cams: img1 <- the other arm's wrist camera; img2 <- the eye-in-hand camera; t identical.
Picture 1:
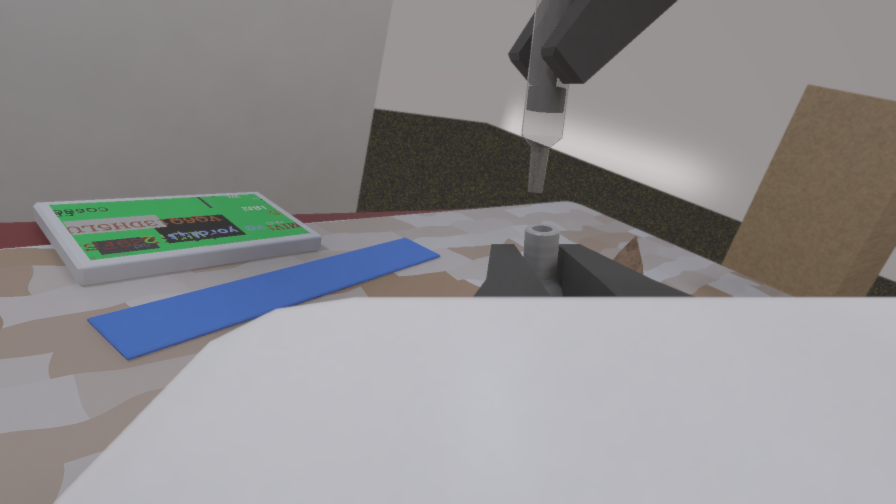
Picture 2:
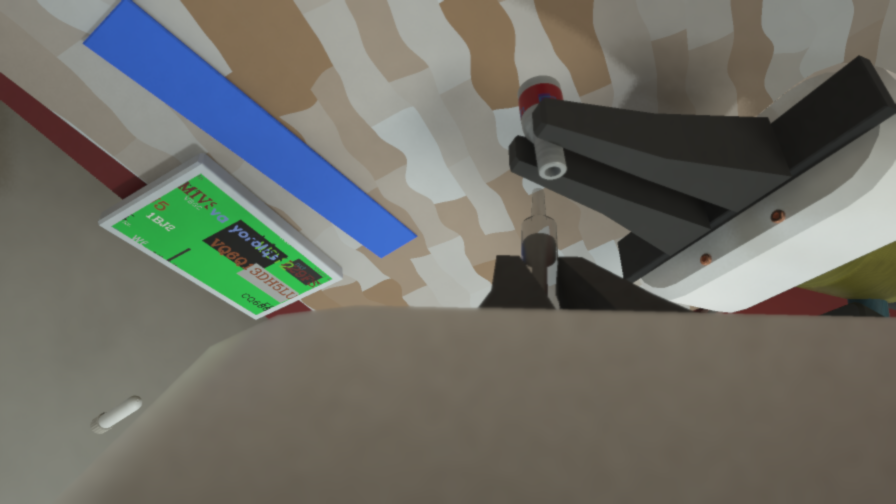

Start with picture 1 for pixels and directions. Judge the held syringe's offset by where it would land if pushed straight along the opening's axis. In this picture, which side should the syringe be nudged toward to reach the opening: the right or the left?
It should be nudged toward the right.
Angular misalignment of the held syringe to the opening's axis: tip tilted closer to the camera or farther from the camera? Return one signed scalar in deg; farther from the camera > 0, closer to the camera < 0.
-11
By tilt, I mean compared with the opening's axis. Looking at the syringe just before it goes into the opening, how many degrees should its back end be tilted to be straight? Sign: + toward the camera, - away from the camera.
+11°
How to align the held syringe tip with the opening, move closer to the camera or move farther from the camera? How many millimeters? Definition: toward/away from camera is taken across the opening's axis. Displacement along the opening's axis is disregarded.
closer, 5.7 mm
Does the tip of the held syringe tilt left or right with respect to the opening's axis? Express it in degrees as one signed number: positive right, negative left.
-3
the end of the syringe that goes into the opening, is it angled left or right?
left
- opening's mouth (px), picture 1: (542, 228)
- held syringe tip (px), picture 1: (534, 192)
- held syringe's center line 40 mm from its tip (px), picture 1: (553, 42)
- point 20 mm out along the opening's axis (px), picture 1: (547, 156)
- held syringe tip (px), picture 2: (538, 191)
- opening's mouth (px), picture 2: (552, 171)
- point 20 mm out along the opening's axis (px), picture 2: (561, 220)
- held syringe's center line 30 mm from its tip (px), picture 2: (539, 263)
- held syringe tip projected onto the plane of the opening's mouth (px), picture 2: (535, 171)
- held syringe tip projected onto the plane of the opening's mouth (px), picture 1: (533, 222)
